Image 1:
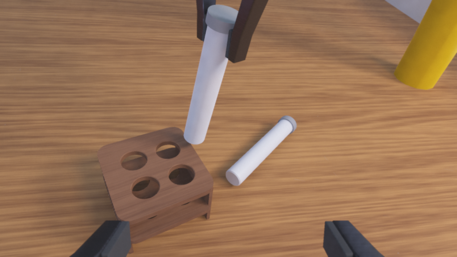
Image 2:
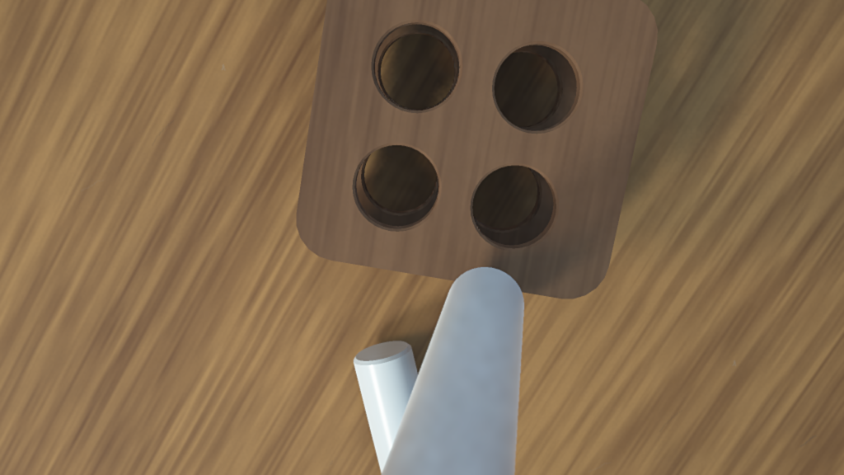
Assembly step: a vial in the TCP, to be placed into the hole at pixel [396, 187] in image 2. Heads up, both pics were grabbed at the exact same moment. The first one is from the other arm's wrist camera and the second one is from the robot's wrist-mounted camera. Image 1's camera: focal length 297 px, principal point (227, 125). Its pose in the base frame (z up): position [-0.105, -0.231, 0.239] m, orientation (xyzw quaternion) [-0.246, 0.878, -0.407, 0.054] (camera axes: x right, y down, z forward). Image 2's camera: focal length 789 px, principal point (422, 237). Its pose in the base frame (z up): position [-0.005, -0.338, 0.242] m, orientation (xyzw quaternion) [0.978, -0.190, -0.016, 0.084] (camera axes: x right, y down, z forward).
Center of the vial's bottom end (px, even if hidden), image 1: (194, 136)
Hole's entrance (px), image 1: (181, 173)
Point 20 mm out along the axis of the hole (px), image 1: (181, 157)
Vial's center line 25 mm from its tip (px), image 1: (199, 116)
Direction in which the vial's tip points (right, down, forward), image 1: [-0.24, 0.67, 0.70]
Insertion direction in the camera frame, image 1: [-0.11, 0.74, 0.66]
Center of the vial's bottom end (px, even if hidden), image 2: (485, 302)
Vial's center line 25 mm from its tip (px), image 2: (477, 340)
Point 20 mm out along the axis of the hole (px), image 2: (394, 197)
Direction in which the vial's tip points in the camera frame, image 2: [0.14, -0.23, 0.96]
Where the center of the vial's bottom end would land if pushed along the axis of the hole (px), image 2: (482, 293)
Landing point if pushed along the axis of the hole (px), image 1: (193, 144)
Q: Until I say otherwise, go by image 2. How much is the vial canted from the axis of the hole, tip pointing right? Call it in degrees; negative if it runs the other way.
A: 8.2
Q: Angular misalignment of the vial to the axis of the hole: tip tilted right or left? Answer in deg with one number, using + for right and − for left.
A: 8.2
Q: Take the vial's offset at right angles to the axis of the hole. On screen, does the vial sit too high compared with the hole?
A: No
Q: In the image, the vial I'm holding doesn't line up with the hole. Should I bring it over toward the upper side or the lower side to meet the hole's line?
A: upper
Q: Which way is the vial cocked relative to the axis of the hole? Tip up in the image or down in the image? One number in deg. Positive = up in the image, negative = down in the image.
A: 3.7
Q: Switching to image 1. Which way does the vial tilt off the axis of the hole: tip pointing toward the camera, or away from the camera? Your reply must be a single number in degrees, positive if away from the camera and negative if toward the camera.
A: 4.6
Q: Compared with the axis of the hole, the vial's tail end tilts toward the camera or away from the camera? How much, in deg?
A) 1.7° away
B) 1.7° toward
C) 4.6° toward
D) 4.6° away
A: C
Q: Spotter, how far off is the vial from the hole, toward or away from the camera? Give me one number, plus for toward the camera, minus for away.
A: -32.6 mm
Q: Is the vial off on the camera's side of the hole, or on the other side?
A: the other side
